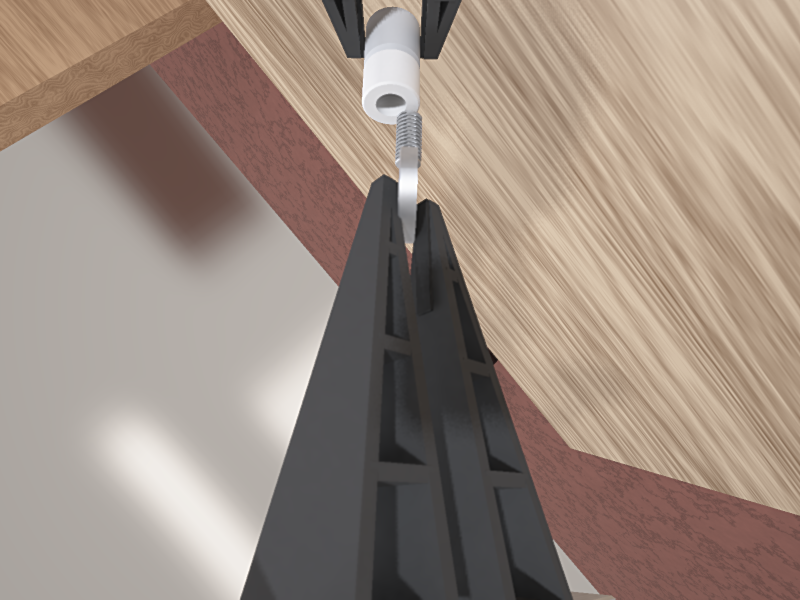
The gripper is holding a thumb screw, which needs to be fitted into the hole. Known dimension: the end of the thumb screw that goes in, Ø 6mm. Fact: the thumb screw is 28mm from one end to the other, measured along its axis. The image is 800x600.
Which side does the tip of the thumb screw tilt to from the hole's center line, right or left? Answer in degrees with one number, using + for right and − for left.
0.7

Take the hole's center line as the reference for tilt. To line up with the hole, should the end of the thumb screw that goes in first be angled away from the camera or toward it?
away

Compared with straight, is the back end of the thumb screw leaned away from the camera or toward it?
Away from the camera

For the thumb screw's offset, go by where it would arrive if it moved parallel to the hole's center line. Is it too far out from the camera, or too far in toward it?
Too far out from the camera, 3 mm.

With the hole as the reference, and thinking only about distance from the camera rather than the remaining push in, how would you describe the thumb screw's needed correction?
Closer to the camera

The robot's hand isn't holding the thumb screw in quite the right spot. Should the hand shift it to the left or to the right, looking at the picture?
It should shift it to the left.
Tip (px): (409, 117)
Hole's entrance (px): (391, 105)
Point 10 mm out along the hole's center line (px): (390, 142)
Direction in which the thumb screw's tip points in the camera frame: [0.03, -0.97, 0.26]
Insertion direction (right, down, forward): [0.02, -0.93, 0.36]
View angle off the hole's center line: 47.0°

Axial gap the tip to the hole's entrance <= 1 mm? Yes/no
Yes
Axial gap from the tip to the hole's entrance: 0 mm
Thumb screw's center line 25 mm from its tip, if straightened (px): (408, 213)
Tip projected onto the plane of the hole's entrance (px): (409, 116)
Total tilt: 6.1°
